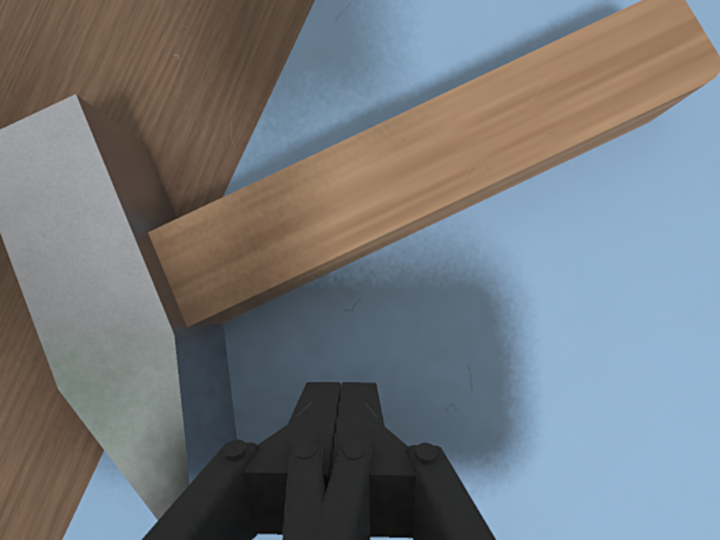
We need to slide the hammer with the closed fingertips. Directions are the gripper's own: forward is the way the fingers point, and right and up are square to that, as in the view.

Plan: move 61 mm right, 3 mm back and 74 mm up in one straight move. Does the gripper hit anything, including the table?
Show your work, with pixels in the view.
Path of the gripper's tip: [342, 409] to [626, 130]
Height above the table: 13 mm to 48 mm
Nothing is in the way.
Answer: No
